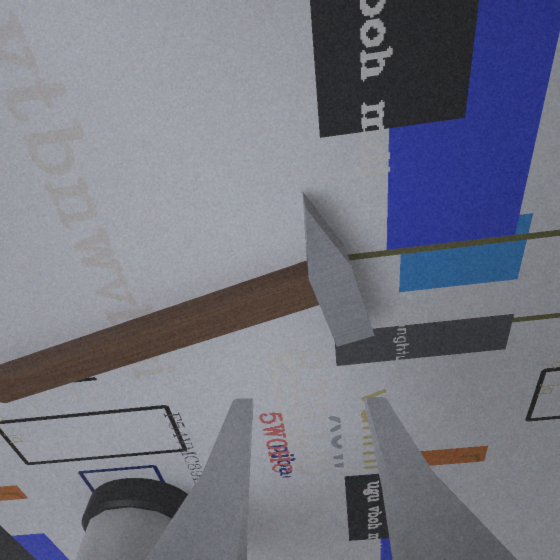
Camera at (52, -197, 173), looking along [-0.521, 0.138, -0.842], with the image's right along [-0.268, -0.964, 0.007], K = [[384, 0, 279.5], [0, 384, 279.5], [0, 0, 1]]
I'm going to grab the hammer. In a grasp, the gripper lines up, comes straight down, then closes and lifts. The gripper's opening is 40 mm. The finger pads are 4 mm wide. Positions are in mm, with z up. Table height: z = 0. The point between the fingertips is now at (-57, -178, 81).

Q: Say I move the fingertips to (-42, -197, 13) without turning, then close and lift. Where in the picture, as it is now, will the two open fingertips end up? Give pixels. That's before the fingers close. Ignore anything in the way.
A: (287, 258) and (371, 257)

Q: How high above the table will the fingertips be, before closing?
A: 13 mm

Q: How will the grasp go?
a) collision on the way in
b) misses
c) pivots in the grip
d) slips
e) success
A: e
